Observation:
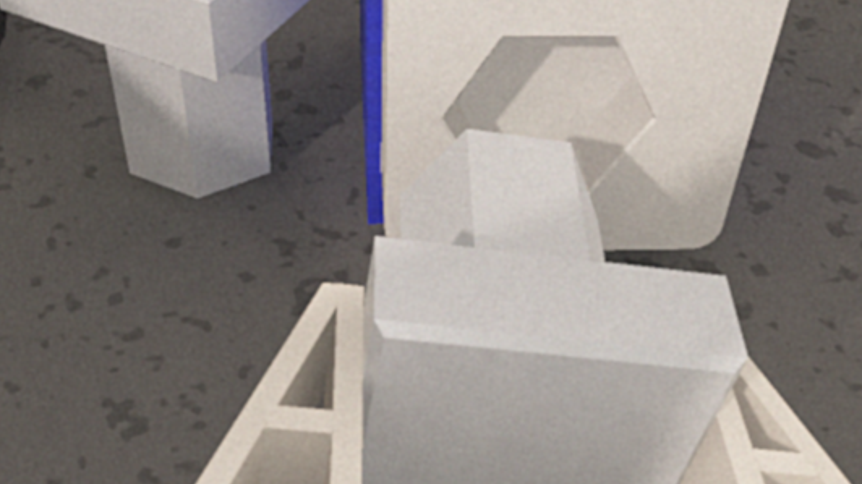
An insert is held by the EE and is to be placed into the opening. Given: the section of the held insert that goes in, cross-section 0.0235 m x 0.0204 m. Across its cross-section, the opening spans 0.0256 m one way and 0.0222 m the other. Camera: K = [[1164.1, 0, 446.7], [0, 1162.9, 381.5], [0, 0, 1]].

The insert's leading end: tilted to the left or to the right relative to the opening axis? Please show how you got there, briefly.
Leading end at [499, 201]
30 mm back along its center line: [517, 393]
If it were straight, that would be at [530, 393]
The difference has a component of 13.0 px to the left
At about 9.97 px/mm, that's 13.0 / 9.97 = 1.3 mm
Its tail end leans asin(1.3 / 30) = 2° that way, so its leading end points to the right
Final answer: right
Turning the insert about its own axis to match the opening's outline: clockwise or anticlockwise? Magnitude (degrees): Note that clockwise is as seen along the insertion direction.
7° anticlockwise
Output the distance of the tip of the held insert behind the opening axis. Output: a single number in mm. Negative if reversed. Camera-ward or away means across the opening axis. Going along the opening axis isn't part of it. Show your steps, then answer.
Leading end at [499, 201], opening at [548, 120]
Gap along the axis ≈ 9.4 mm
Pushed straight in, it lands at [491, 152]
Its miss has a component of 19.9 px away from the viewer
Scale that way ≈ 6.67 px/mm
Offset = 19.9 / 6.67 = 3.0 mm
Final answer: 3.0
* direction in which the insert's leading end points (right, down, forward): [-0.03, -0.75, 0.67]
